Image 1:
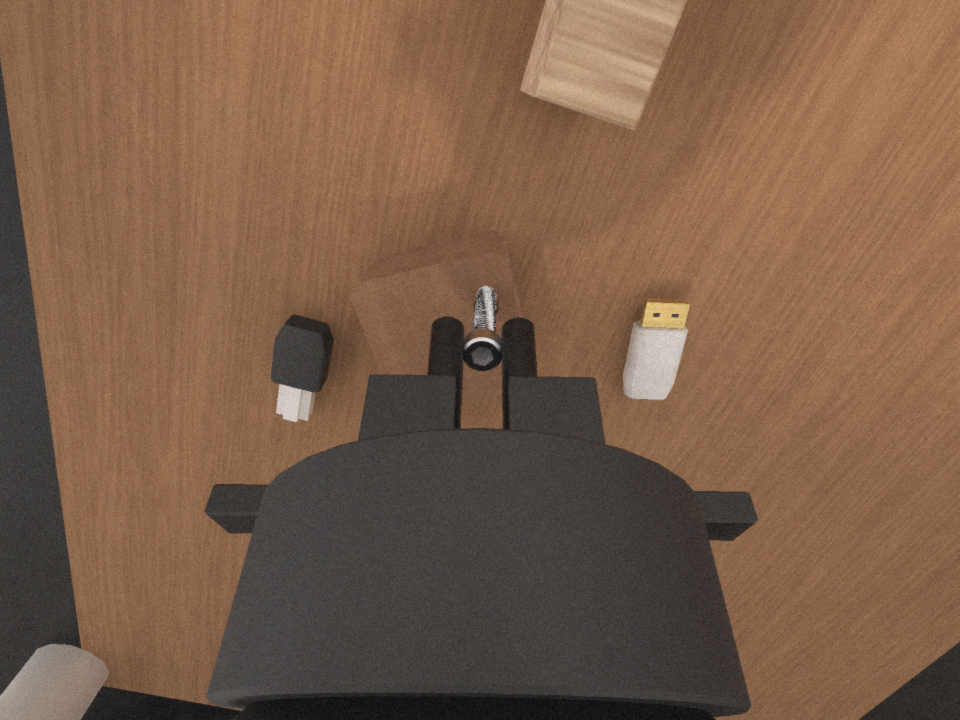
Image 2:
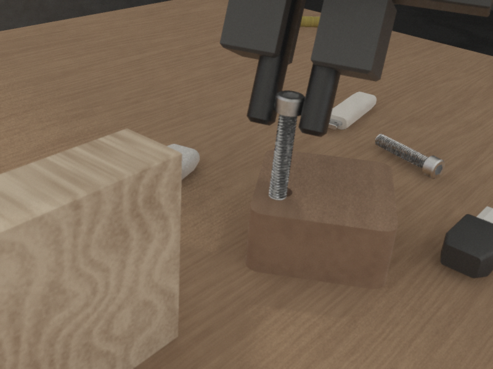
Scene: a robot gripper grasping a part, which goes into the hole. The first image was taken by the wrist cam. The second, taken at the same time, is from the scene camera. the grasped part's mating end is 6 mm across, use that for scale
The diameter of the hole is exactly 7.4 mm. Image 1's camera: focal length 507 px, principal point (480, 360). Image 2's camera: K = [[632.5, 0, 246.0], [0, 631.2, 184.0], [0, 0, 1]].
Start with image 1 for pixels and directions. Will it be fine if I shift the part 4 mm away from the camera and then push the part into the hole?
Yes. It's already straight, so go ahead.
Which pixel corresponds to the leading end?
(486, 294)
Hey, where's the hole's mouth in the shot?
(486, 307)
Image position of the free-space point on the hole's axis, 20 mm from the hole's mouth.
(485, 338)
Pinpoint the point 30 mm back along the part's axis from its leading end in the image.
(483, 344)
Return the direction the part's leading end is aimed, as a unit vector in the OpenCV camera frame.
[0.04, -0.51, 0.86]
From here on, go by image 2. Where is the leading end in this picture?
(277, 196)
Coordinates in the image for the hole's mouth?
(281, 191)
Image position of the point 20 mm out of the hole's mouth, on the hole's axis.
(287, 137)
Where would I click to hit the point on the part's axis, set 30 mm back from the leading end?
(288, 111)
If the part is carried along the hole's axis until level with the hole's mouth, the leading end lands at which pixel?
(277, 196)
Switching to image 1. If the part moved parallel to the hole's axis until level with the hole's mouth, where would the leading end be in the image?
(486, 294)
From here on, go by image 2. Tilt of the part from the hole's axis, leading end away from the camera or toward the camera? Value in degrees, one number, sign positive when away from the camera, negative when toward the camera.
-1.2
